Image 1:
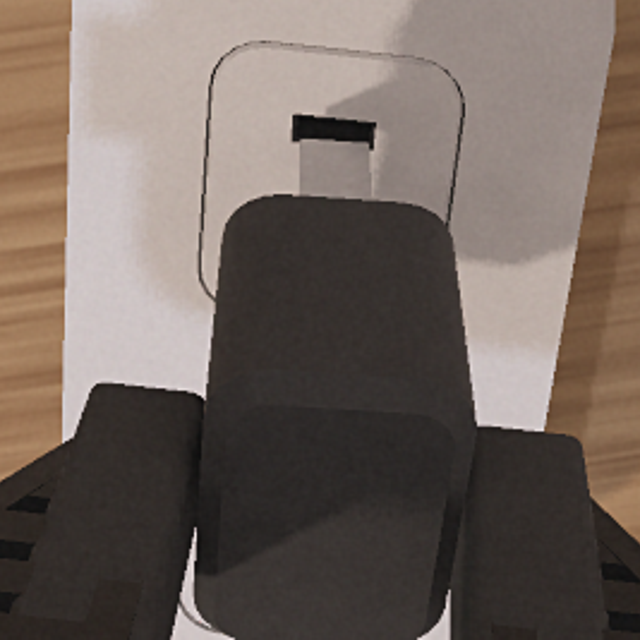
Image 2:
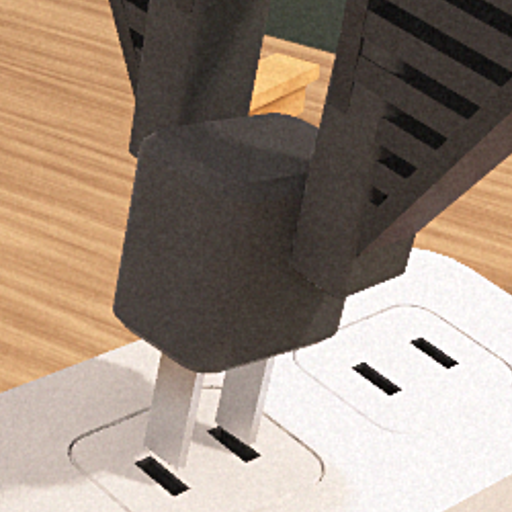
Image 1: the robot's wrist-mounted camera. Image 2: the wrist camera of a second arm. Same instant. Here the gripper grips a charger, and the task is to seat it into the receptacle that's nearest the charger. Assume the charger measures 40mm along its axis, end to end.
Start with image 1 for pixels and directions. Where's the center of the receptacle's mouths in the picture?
(327, 192)
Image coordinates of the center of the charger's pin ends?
(328, 202)
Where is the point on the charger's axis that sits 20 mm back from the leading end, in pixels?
(328, 343)
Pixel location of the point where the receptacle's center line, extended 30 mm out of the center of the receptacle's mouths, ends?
(300, 377)
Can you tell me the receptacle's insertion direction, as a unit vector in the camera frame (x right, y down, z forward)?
[0.06, -0.38, 0.92]
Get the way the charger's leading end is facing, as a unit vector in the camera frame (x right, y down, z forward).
[0.00, -0.49, 0.87]
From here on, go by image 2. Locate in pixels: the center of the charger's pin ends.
(199, 446)
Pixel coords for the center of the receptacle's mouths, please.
(198, 459)
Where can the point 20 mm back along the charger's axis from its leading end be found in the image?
(230, 305)
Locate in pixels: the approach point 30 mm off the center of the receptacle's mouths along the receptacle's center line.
(239, 259)
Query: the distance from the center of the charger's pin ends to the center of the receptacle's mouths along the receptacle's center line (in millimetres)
2.0 mm
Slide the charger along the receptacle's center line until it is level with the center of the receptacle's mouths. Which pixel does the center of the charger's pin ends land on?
(197, 458)
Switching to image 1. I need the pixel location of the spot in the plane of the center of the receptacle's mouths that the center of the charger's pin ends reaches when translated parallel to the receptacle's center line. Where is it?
(329, 192)
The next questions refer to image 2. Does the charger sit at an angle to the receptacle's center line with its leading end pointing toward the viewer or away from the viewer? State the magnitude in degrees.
toward, 7.7 degrees
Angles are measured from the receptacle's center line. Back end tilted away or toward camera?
away
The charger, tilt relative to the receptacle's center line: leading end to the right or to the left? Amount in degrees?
left, 0.7 degrees
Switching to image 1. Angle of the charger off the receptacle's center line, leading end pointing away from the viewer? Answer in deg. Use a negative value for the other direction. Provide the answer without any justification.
-6.1
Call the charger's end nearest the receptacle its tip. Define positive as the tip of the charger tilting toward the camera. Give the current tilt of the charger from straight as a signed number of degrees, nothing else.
6.1
